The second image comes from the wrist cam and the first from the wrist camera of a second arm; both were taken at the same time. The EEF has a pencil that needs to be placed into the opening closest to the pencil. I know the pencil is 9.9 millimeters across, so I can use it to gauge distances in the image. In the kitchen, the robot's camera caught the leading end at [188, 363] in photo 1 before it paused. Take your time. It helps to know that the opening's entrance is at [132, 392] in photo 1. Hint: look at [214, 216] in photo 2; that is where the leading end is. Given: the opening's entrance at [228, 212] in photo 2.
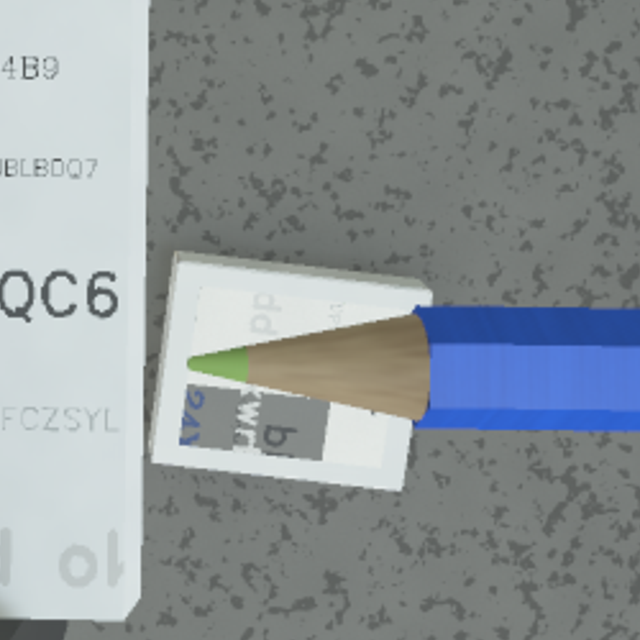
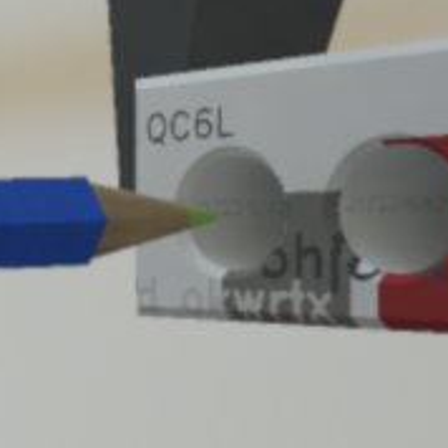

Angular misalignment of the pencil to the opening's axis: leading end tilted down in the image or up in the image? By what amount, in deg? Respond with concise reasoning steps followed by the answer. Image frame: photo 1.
Leading end at [188, 363]
30 mm back along its center line: [557, 368]
If it were straight, that would be at [562, 370]
The difference has a component of 1.5 px up in the image
At about 12.62 px/mm, that's 1.5 / 12.62 = 0.1 mm
Its rear end leans asin(0.1 / 30) = 0° that way
Answer: 0 deg
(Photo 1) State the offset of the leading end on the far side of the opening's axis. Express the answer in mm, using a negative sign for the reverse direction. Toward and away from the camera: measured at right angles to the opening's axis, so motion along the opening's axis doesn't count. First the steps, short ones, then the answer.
Photo 1: leading end at [188, 363], opening at [132, 392]
Photo 2: leading end at [214, 216], opening at [228, 212]
Let g be the gap along the axis, d the offset away from photo 1's camera, and s the offset downward in photo 1
s ≈ -2.4 mm
In photo 1 it looks 4.5 mm out along the axis: 1.0 g - 0.05 d = 4.5
In photo 2 it looks 0.4 mm across the axis (down is positive): 0.99 d - 0.13 s = 0.4
Solving: g = 4.5 mm, d = 0.1 mm
Answer: 0.1
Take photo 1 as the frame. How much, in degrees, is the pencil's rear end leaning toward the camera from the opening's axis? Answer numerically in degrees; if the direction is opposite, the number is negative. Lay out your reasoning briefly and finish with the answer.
Leading end at [188, 363]
30 mm back along its center line: [557, 368]
If it were straight, that would be at [562, 370]
The difference has a component of 4.5 px away from the camera
At about 4.25 px/mm, that's 4.5 / 4.25 = 1.1 mm
Its rear end leans asin(1.1 / 30) = 2° that way, so its leading end points toward the camera
Answer: -2
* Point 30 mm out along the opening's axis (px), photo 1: [508, 399]
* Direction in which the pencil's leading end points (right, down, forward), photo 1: [-1.00, -0.02, -0.02]
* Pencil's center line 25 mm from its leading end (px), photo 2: [13, 223]
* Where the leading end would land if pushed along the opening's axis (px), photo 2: [247, 216]
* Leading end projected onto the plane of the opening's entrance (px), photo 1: [132, 362]
